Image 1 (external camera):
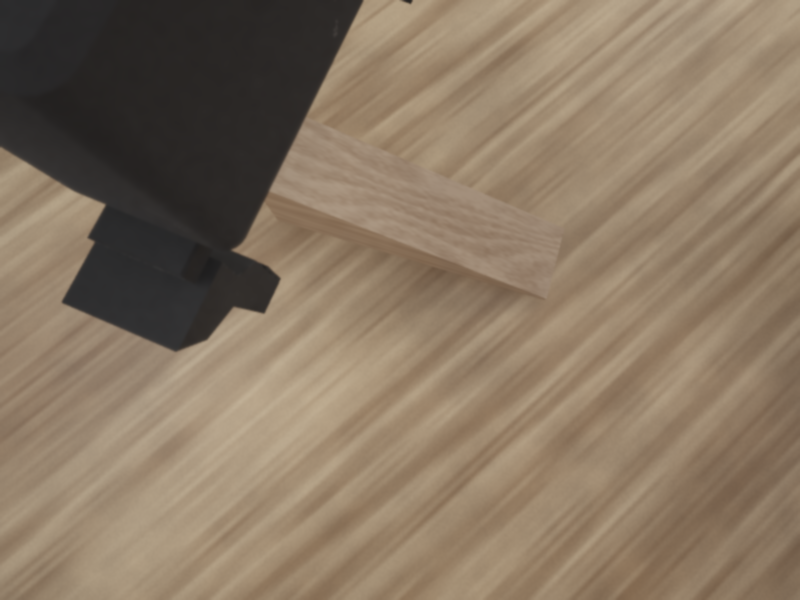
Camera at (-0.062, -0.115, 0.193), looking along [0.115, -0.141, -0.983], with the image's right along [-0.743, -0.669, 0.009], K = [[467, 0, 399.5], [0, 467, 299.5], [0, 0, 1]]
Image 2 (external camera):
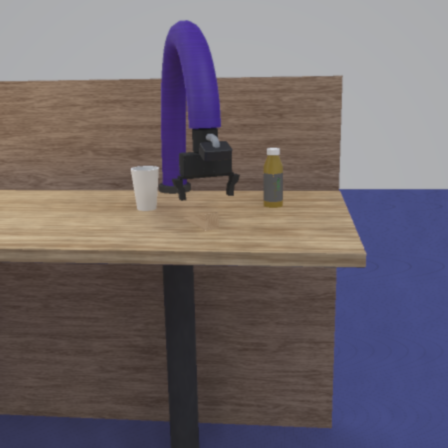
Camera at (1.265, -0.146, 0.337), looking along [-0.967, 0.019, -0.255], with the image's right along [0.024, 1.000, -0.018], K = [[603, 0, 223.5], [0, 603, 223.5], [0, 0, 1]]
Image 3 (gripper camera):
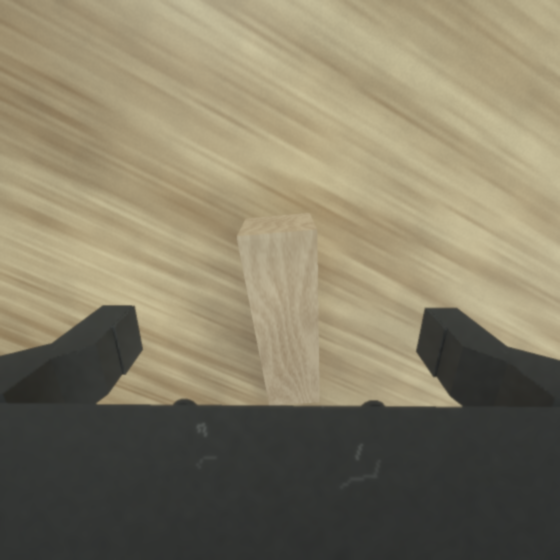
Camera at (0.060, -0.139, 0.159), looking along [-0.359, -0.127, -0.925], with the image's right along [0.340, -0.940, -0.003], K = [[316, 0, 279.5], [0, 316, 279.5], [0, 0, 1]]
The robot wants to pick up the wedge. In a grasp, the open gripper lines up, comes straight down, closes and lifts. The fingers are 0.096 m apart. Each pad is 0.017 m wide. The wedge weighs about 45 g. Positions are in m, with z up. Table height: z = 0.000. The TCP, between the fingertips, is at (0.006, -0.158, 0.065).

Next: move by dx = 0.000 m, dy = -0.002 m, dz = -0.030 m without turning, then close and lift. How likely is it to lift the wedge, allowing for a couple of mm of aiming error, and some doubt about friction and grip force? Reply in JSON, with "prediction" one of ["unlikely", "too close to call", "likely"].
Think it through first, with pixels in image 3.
Open fingertips: (173, 293) and (395, 294)
Their height above the table: 0.035 m
Way in: clear.
Between the pads: nothing. They close 0.003 m short of it.
Answer: {"prediction": "unlikely"}

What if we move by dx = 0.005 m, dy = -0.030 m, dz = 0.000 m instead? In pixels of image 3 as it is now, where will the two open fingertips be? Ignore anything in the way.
(227, 341) and (503, 342)

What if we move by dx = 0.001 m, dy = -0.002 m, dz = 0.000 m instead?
(145, 327) and (425, 329)
